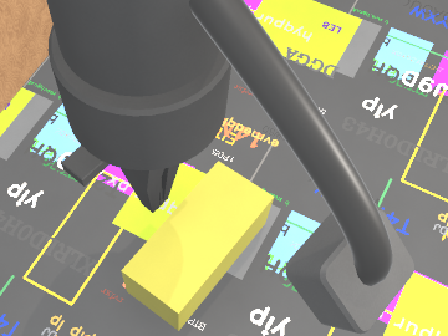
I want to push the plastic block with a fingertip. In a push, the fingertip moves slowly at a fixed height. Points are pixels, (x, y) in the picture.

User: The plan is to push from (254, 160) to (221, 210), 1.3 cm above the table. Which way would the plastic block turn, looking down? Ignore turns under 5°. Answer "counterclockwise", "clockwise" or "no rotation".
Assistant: no rotation
